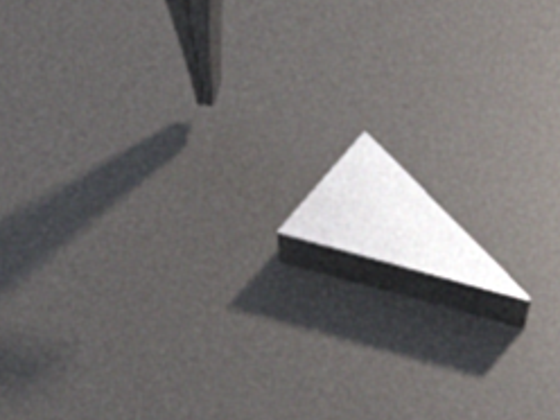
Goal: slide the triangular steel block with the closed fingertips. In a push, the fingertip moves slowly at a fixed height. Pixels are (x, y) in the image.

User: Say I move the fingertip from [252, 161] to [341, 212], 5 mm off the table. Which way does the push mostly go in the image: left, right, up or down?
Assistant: right

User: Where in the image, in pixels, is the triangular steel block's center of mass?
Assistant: [388, 234]

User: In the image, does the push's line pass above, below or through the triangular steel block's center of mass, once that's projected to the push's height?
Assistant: Through it

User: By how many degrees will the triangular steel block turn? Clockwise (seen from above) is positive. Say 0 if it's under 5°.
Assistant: 0
